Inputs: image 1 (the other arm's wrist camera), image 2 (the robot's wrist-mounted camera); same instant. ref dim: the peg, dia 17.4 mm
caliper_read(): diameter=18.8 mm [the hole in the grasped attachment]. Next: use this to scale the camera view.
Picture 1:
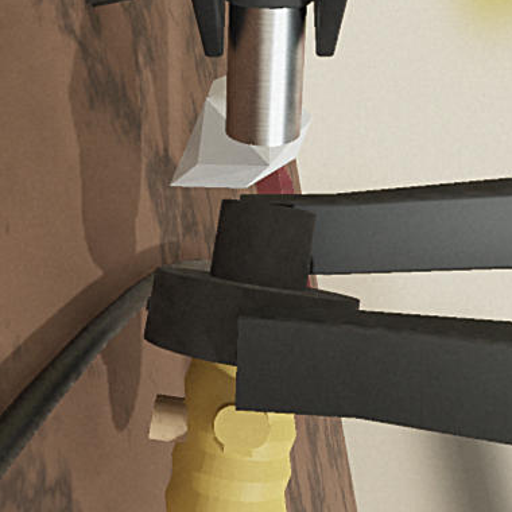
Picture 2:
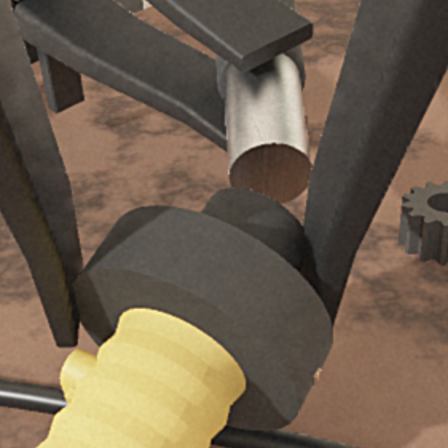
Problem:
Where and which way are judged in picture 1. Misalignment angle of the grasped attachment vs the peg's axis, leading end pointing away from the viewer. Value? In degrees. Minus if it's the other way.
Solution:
30

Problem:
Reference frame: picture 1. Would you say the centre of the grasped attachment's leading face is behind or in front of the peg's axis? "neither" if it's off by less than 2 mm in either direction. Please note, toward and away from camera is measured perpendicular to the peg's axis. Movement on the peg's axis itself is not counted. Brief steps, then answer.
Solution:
Picture 1: leading end at x=269, y=206, peg at x=262, y=131
Picture 2: leading end at x=258, y=228, peg at x=270, y=175
Let g be the gap along the axis, d the offset away from picture 1's camera, and s the offset to the right in picture 1
s ≈ 2.1 mm
In picture 1 it looks 17.0 mm out along the axis: 0.93 g - 0.37 d = 17.0
In picture 2 it looks -3.3 mm across the axis (right is positive): 1.0 d + 0.09 s = -3.3
Solving: g = 16.9 mm, d = -3.5 mm
Final answer: in front

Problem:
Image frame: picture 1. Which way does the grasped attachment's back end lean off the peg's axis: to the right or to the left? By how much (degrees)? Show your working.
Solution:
Leading end at x=269, y=206
50 mm back along its center line: x=233, y=444
If it were straight, that would be at x=261, y=391
The difference has a component of 23.9 px to the left
At about 4.35 px/mm, that's 23.9 / 4.35 = 5.5 mm
Its back end leans asin(5.5 / 50) = 6° that way, so its leading end points to the right
Final answer: left, 6°
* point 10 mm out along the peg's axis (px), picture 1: x=261, y=171
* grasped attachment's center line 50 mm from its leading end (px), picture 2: x=129, y=441
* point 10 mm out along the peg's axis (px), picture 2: x=274, y=209
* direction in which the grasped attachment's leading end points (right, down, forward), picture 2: [0.47, -0.77, 0.43]
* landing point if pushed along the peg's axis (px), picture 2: x=253, y=168
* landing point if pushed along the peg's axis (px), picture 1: x=272, y=137

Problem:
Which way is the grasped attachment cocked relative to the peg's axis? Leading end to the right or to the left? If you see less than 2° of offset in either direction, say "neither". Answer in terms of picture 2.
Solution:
right

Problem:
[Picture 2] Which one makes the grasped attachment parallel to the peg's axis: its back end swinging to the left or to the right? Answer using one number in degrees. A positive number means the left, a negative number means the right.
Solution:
-30

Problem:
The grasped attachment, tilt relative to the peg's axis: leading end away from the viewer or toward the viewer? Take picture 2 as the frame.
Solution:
toward

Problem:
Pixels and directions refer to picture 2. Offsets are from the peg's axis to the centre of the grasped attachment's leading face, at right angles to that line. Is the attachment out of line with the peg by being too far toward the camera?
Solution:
Yes

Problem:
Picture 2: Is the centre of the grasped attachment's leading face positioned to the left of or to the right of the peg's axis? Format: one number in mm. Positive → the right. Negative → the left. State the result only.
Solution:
-3.4
